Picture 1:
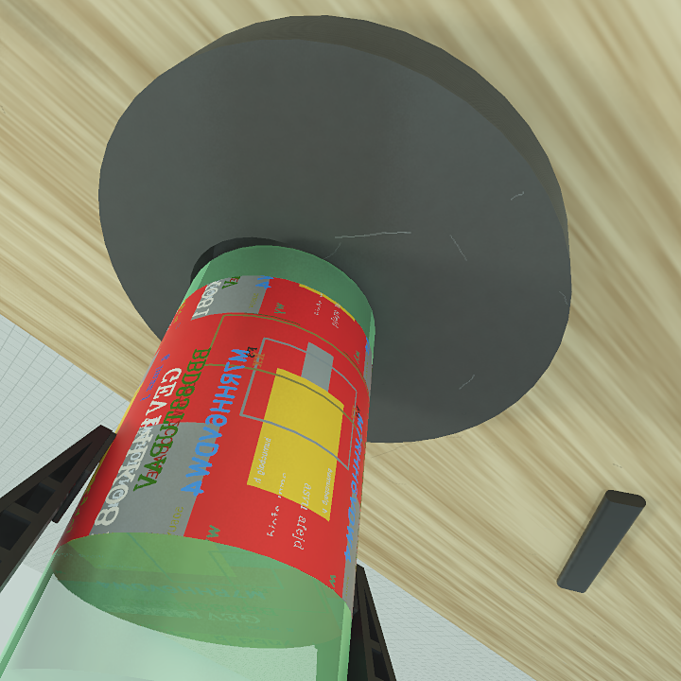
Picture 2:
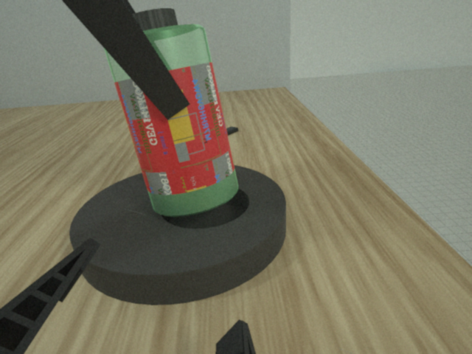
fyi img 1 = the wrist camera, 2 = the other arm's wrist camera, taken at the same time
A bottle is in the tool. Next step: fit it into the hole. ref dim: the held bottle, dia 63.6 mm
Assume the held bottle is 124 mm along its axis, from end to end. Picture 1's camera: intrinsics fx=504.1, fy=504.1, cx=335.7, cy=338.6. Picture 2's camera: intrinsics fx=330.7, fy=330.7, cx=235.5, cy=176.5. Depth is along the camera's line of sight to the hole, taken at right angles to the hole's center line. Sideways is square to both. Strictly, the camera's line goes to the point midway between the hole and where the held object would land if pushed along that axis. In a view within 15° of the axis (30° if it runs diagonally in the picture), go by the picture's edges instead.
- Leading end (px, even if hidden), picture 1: [281, 321]
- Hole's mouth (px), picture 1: [276, 317]
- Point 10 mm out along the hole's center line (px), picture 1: [265, 336]
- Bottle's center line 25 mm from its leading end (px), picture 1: [266, 375]
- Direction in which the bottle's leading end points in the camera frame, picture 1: [0.11, -0.69, 0.71]
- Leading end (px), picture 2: [196, 197]
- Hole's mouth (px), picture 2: [205, 203]
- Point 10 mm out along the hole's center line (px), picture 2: [203, 191]
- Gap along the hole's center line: 5.1 mm
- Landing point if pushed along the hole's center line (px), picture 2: [197, 203]
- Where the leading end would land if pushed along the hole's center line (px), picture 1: [287, 311]
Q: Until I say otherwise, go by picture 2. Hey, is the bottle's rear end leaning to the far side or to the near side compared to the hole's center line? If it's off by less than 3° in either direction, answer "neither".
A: Far side
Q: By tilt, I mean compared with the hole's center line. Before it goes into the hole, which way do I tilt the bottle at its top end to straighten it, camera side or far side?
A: Camera side
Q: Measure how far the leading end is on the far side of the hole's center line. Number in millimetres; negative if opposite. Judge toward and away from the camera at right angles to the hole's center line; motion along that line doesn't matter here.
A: 1.3
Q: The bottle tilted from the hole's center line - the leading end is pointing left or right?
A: Right
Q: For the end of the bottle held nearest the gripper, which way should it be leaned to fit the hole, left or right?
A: right
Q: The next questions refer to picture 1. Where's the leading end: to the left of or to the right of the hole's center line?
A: Right
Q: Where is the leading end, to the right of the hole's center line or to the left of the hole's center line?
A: Right
